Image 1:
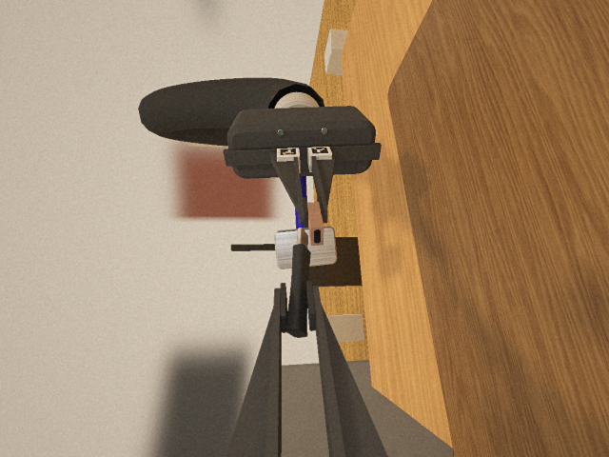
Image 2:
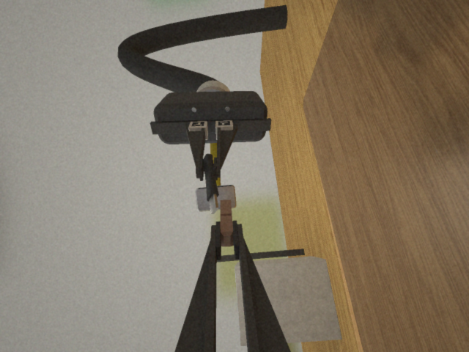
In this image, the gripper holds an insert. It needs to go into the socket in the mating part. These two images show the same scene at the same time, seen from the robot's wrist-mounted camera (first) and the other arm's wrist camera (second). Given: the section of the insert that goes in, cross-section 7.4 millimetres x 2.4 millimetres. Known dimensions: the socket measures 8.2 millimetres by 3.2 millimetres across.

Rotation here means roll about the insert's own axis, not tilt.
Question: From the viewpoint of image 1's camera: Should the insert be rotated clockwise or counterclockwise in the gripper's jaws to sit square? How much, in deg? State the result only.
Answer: clockwise, 28°
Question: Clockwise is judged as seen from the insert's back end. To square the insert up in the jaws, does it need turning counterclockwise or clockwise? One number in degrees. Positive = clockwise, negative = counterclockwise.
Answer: 28
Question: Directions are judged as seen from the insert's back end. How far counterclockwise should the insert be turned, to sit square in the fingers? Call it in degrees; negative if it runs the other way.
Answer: -28
